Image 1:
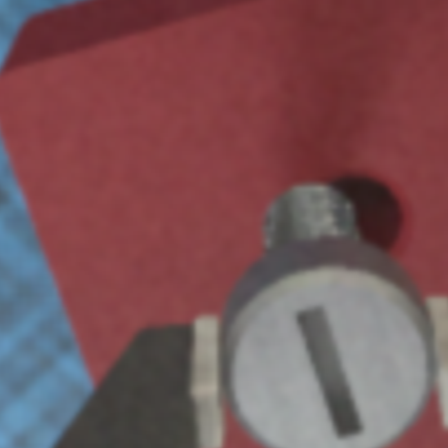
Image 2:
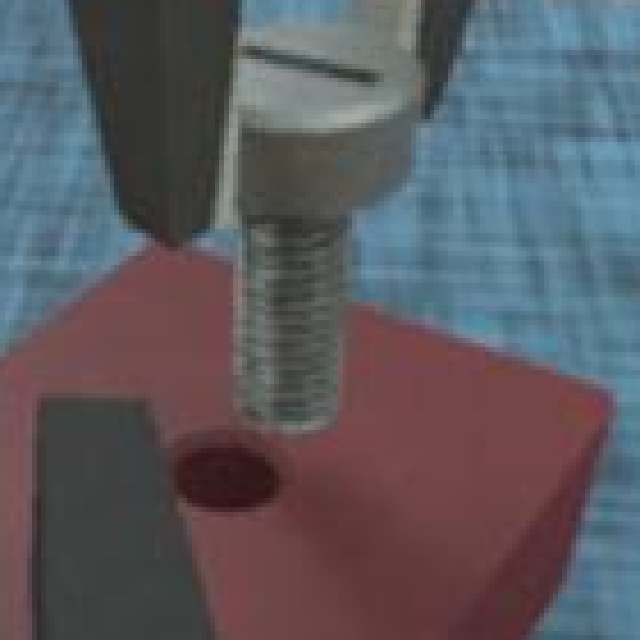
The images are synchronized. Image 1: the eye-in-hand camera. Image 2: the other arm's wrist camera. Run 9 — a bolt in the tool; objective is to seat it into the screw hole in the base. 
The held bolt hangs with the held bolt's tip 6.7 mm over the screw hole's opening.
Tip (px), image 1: (308, 226)
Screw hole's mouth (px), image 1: (355, 223)
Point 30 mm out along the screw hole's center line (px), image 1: (372, 339)
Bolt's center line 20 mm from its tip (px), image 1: (320, 306)
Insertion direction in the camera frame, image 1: [-0.06, -0.31, 0.95]
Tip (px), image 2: (287, 404)
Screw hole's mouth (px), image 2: (225, 469)
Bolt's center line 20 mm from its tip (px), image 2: (295, 217)
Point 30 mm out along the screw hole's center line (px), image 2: (240, 192)
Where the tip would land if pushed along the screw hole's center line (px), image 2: (282, 459)
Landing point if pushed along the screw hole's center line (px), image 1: (307, 203)
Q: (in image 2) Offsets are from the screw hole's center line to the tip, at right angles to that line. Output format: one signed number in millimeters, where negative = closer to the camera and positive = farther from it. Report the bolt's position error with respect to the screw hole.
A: 2.1
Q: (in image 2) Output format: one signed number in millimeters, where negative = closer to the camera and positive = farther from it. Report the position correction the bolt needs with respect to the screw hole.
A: -2.1
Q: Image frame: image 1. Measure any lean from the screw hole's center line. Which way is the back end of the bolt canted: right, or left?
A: It's canted right.
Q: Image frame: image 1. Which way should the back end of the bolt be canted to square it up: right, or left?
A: It should be canted left.
